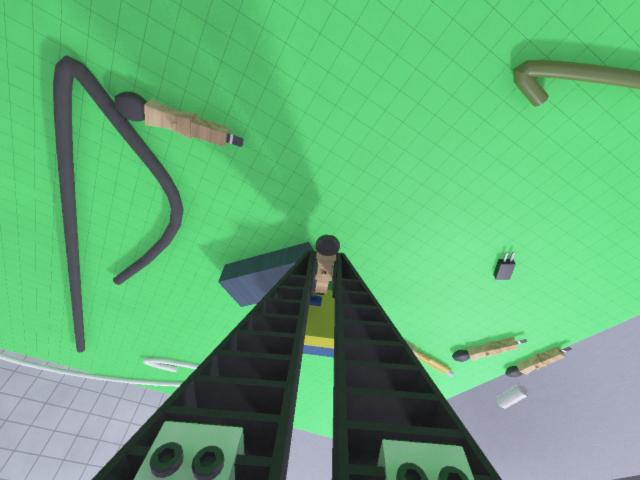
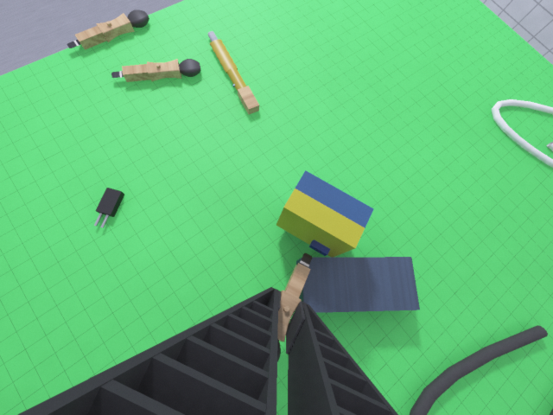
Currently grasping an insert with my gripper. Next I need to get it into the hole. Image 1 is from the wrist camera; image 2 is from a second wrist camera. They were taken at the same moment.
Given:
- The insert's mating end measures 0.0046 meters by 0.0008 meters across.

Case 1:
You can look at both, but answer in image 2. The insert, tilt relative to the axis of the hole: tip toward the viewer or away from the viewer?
Away
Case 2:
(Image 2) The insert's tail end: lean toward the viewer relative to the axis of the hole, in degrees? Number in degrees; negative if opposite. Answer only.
+8
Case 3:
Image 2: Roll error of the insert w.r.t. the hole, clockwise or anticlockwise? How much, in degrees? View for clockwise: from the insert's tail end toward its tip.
Unclear from this view: somewhere between 32° clockwise and 5° anticlockwise. I'd look again from closer, or from another side.
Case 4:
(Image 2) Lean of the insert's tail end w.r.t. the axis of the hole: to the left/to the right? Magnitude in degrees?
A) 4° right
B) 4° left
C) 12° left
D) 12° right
A
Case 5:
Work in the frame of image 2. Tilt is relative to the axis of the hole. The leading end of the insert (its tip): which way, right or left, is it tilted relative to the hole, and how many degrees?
Left, 4°
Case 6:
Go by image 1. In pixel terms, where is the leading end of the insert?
[320, 294]
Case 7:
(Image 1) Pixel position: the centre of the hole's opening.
[314, 298]
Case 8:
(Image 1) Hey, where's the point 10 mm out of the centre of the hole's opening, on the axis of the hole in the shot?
[316, 288]
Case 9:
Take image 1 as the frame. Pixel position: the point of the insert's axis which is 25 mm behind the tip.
[323, 270]
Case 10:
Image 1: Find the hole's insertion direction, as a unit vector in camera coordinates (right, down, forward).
[-0.14, 0.74, 0.66]
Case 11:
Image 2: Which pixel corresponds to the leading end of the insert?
[308, 254]
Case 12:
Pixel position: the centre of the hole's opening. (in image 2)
[317, 250]
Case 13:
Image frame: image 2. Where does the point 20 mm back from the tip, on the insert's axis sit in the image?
[292, 292]
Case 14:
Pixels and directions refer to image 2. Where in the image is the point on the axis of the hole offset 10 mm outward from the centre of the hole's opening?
[308, 268]
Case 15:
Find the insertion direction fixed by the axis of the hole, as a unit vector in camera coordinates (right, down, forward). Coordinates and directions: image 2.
[0.49, -0.81, 0.31]
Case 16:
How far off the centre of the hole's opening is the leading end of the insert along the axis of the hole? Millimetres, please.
3.8 mm
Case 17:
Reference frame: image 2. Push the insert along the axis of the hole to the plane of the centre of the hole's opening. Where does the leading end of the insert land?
[311, 247]
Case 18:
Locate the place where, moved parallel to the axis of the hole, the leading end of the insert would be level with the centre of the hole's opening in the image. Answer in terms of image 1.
[319, 298]
